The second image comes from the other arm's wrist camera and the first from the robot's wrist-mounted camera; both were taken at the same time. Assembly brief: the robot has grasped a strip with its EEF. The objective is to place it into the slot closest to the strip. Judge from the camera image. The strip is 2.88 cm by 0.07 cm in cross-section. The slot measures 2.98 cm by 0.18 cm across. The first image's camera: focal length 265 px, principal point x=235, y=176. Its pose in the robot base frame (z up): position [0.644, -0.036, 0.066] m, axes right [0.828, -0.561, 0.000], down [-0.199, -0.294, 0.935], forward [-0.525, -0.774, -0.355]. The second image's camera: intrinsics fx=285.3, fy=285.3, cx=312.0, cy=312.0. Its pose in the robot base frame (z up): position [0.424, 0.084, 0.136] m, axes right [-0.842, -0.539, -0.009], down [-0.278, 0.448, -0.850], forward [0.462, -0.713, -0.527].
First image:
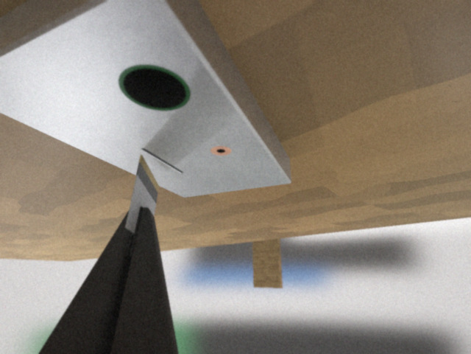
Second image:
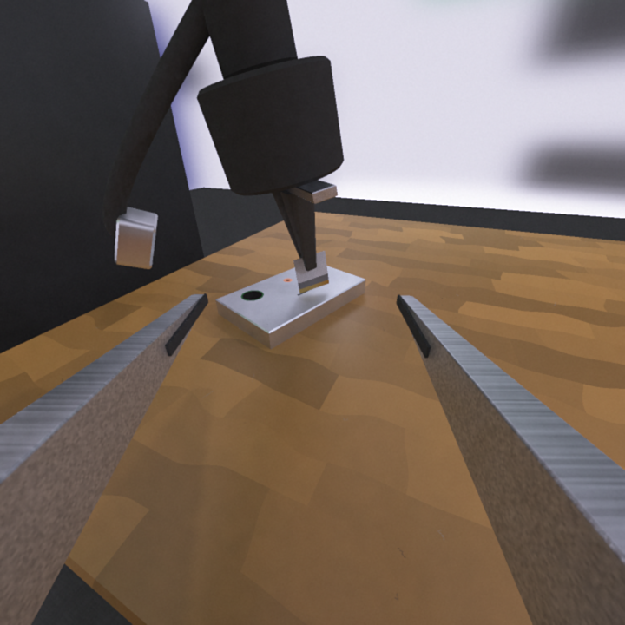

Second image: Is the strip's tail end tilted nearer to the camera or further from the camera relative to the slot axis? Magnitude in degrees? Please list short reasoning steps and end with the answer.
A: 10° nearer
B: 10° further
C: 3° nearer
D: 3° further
If it were straight, the strip would be seen about 63° from end-on
It's seen about 60° from end-on
Its tail end leans 63 - 60 = 3° nearer to the camera, so its leading end points further from the camera
Answer: C

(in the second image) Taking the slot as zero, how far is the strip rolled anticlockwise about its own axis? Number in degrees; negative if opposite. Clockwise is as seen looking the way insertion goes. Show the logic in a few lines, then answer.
Across its leading end, its midline runs from x=300, y=293 to x=328, y=283
Matched to the slot, that would run from x=303, y=295 to x=324, y=281
So it's rolled about 23° clockwise
Answer: -23

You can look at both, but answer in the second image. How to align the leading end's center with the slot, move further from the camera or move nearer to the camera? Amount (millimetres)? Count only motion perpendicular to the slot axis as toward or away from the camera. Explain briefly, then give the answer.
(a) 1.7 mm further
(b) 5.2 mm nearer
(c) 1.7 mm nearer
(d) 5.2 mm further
The second image: leading end at x=314, y=288, slot at x=309, y=289
The first image: leading end at x=150, y=171, slot at x=164, y=162
Let g be the gap along the axis, d the offset away from the second image's camera, and s the offset to the right in the second image
s ≈ 4.7 mm
In the second image it looks 1.1 mm out along the axis: 0.89 g + 0.46 d = 1.1
In the first image it looks -5.7 mm across the axis (right is positive): 0.99 d - 0.11 s = -5.7
Solving: g = 3.9 mm, d = -5.2 mm
Answer: d

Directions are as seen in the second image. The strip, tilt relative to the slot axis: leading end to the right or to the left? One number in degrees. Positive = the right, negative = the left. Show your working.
Leading end at x=314, y=288
10 mm back along its center line: x=313, y=278
If it were straight, that would be at x=314, y=278
The difference has a component of 1.5 px to the left
At about 1.14 px/mm, that's 1.5 / 1.14 = 1.3 mm
Its tail end leans asin(1.3 / 10) = 7° that way, so its leading end points to the right
Answer: +7
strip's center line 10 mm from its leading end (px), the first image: x=147, y=190
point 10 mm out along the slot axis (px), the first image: x=162, y=182
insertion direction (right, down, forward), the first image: [0.00, -0.93, 0.35]
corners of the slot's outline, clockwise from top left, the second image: x=297, y=294, x=319, y=283, x=321, y=284, x=298, y=295
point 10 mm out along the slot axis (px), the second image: x=309, y=279
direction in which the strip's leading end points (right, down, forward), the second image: [0.14, 0.81, 0.57]
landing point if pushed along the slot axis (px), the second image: x=314, y=292
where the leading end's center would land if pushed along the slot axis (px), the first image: x=151, y=164

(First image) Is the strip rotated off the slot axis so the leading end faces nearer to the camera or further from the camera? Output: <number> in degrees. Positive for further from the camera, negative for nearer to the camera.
+8

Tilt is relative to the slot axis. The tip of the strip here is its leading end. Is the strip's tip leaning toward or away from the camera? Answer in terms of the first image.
It's leaning away from the camera.
